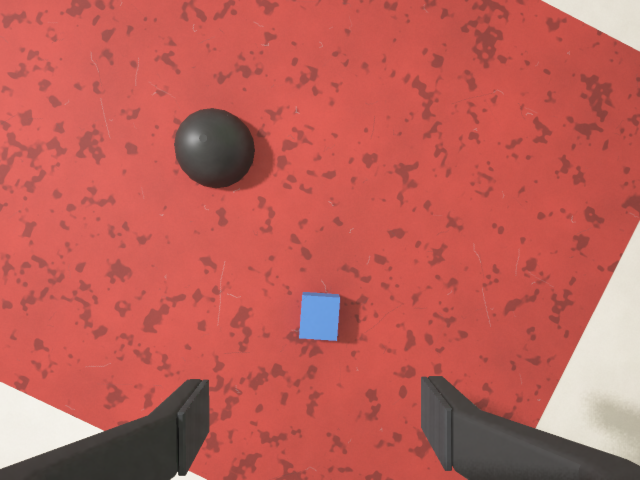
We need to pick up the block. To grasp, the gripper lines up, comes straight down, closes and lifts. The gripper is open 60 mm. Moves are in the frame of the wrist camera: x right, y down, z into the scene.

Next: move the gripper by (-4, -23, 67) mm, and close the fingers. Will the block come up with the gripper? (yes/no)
no
